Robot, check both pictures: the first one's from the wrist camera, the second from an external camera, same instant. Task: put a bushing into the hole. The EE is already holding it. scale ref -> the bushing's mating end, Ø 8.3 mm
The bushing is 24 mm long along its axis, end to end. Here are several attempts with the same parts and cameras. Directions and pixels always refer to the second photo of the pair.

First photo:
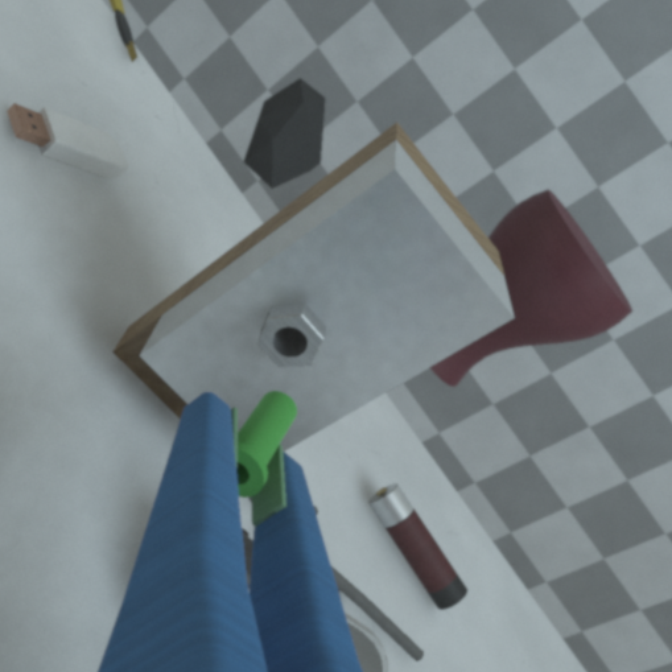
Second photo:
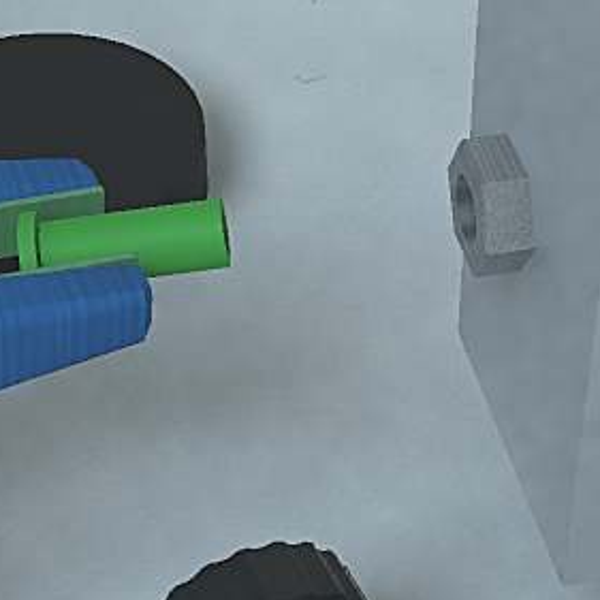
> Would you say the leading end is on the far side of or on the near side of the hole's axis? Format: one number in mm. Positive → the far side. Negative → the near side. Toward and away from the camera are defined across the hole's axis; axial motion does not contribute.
-1
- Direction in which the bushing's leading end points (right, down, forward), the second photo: [0.99, -0.13, -0.05]
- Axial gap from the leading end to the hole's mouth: 30 mm

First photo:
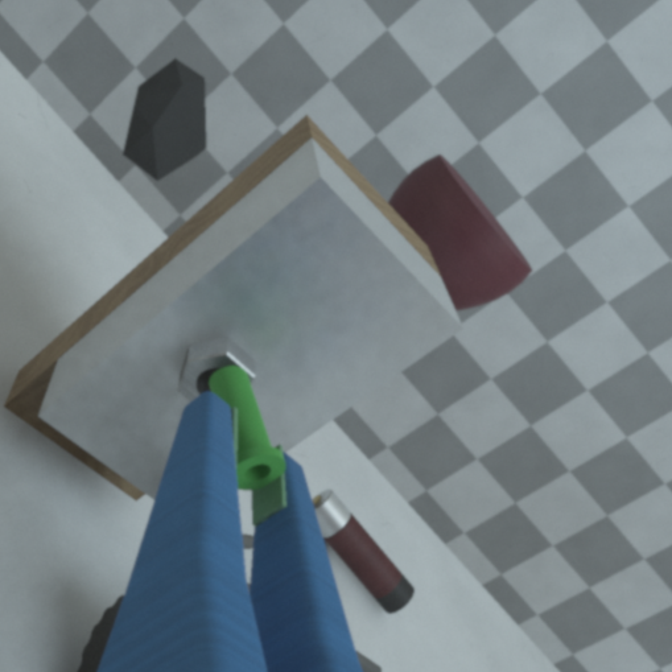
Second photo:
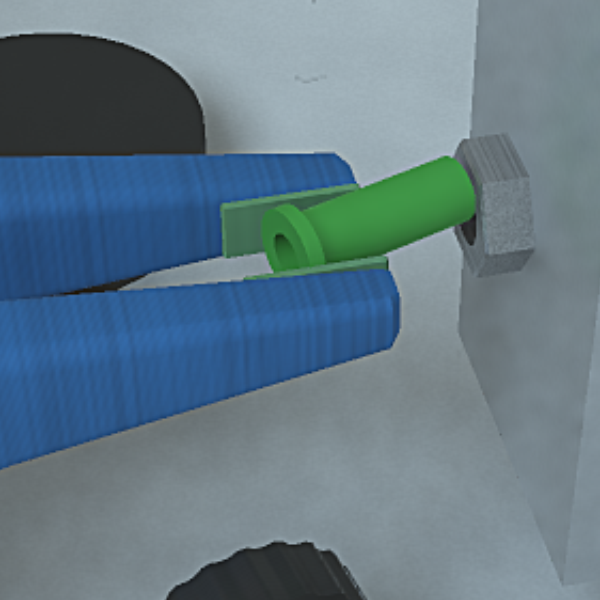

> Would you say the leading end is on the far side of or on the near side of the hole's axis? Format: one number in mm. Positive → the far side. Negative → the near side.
-2
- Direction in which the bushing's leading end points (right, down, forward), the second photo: [0.85, -0.34, 0.40]
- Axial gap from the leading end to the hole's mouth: 2 mm

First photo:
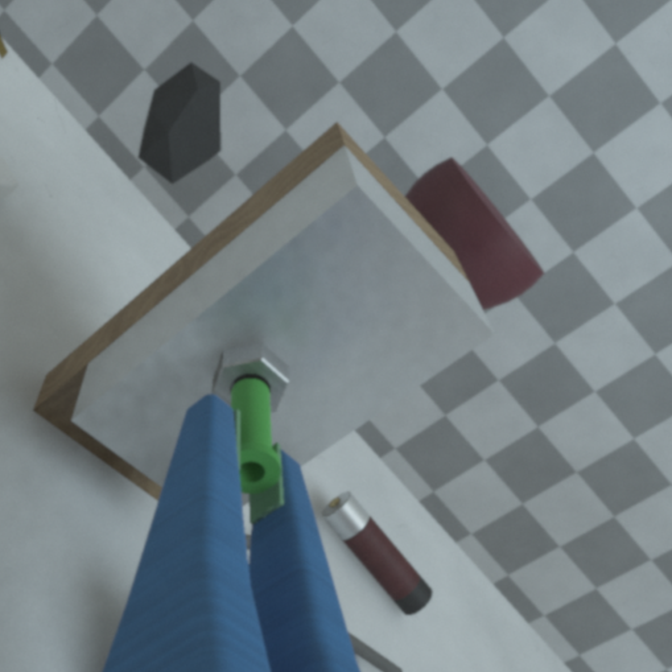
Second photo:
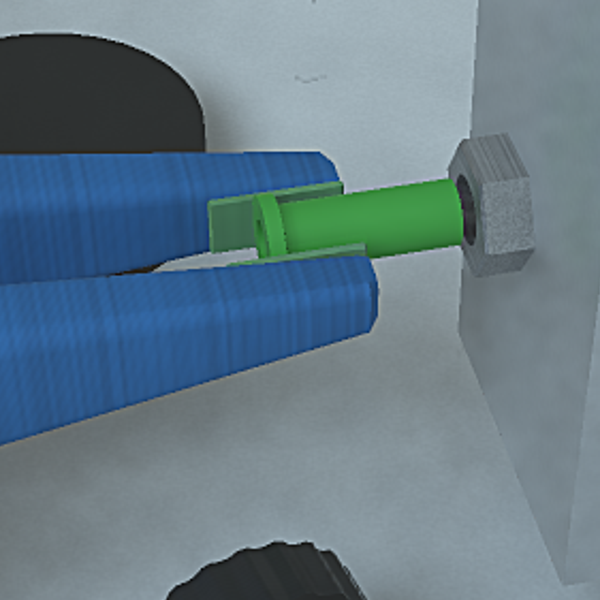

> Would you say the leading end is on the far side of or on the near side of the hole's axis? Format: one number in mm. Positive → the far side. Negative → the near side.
0
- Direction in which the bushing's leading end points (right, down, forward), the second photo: [0.98, -0.16, 0.15]
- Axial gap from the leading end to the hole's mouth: 2 mm
